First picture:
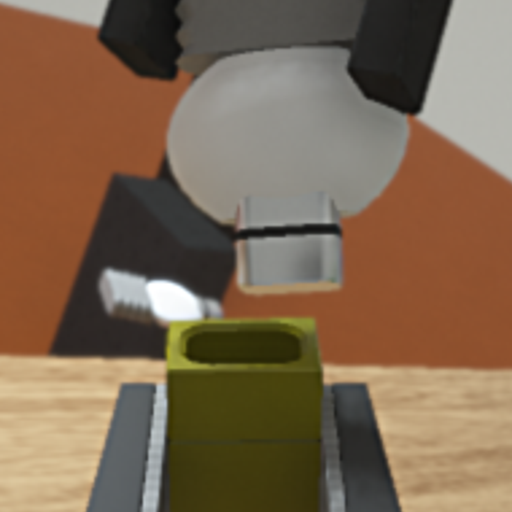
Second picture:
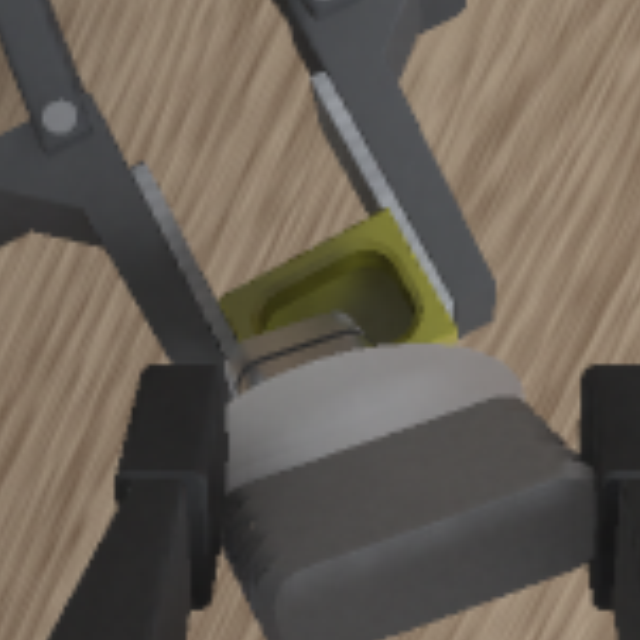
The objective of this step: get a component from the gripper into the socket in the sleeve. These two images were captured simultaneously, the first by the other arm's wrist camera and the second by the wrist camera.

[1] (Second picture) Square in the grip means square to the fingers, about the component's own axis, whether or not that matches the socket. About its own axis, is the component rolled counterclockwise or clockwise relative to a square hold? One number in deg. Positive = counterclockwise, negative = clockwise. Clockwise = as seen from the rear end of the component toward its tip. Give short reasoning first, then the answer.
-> Across its tip, its midline runs from [231, 385] to [357, 343]
Square in the fingers, that would run from [229, 370] to [358, 358]
So it's rolled about 14° counterclockwise
Answer: 14
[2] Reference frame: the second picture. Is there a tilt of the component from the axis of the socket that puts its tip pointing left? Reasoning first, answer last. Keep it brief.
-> Tip at [294, 364]
50 mm back along its center line: [420, 540]
If it were straight, that would be at [266, 275]
The difference has a component of 149.6 px right
At about 10.97 px/mm, that's 149.6 / 10.97 = 13.6 mm
Its rear end leans asin(13.6 / 50) = 16° that way, so its tip points left
Answer: Yes
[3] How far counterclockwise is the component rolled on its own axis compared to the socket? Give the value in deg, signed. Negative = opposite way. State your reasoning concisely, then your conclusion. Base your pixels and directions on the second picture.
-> Across its tip, its midline runs from [231, 385] to [357, 343]
Matched to the socket, that would run from [236, 395] to [353, 332]
So it's rolled about 11° clockwise
Answer: -11
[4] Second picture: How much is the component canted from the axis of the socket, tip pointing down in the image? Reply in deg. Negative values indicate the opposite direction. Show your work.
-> Tip at [294, 364]
50 mm back along its center line: [420, 540]
If it were straight, that would be at [266, 275]
The difference has a component of 255.8 px down in the image
At about 10.83 px/mm, that's 255.8 / 10.83 = 23.6 mm
Its rear end leans asin(23.6 / 50) = 28° that way, so its tip points up in the image
Answer: -28
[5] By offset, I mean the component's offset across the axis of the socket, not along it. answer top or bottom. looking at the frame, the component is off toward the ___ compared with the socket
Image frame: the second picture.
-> bottom
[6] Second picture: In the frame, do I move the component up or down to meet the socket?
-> up
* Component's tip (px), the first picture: [291, 288]
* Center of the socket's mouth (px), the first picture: [243, 342]
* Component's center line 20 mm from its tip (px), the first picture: [286, 162]
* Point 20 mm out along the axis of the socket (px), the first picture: [243, 221]
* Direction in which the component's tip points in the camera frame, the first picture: [0.03, 0.99, -0.12]
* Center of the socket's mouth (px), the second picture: [336, 314]
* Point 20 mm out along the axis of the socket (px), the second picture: [331, 280]
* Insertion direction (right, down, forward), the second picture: [0.08, 0.29, 0.95]
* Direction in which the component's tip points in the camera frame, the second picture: [-0.20, -0.20, 0.96]
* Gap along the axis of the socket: 7.2 mm
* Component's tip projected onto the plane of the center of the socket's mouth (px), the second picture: [297, 373]
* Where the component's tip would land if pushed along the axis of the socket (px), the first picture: [290, 330]
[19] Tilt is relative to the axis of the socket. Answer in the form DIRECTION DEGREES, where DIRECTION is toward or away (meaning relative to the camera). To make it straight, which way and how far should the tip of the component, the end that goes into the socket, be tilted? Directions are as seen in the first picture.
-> away 33
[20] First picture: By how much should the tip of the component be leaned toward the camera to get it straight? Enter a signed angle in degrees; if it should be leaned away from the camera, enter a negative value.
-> -33°
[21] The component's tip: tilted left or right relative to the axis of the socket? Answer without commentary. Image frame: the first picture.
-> Right
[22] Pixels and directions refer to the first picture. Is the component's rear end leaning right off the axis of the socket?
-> No
